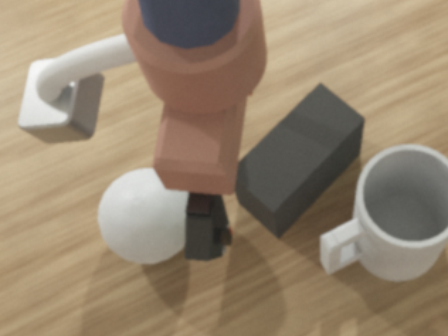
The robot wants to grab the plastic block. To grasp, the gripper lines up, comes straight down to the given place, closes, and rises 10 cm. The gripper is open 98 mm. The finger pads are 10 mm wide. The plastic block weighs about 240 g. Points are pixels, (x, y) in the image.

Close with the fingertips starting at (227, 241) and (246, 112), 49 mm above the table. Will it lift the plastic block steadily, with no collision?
No.
